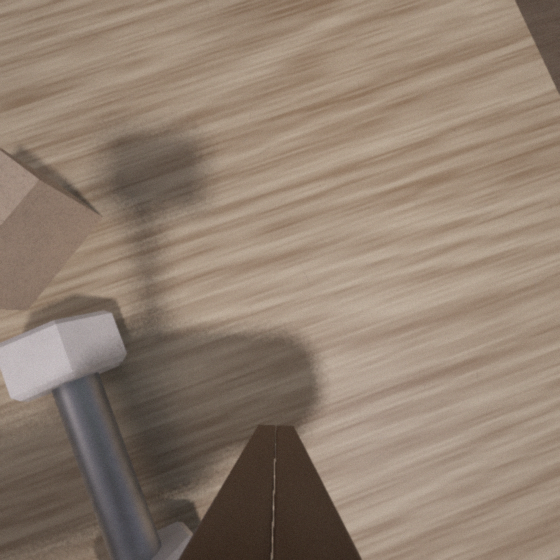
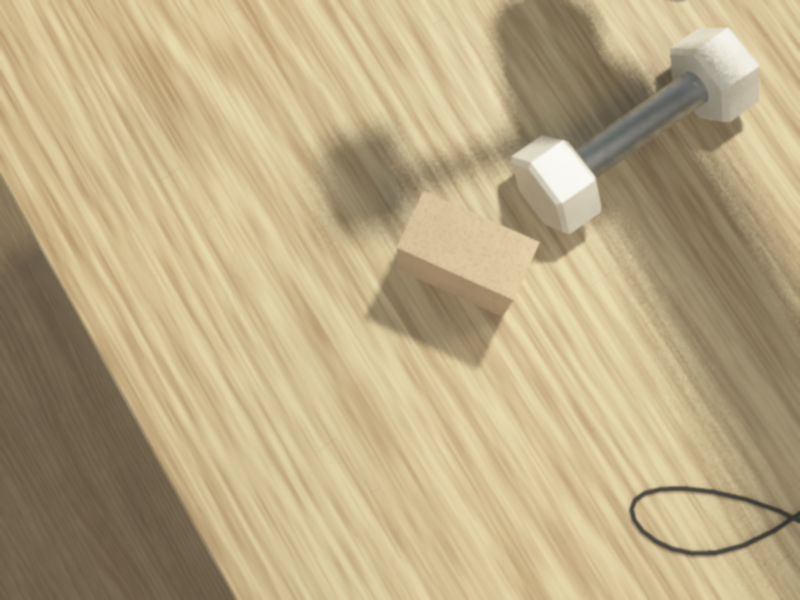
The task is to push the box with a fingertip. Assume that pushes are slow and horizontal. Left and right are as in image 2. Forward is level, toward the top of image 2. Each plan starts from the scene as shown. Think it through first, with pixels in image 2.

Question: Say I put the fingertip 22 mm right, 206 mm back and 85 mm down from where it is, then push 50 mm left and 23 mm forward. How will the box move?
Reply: Center of mass: [464, 256]
Path: [587, 317] to [510, 283]
Looking along the push, its line passes 1 mm right of the center of mass.
That leaves almost no lever to turn it.
Answer: It slides along with almost no turn.

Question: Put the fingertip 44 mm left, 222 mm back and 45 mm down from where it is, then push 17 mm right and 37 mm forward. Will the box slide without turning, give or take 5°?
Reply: Center of mass: [464, 256]
Path: [491, 333] to [518, 273]
Looking along the push, its line passes 35 mm right of the center of mass.
Pushing on the right turns it counterclockwise.
Answer: No.
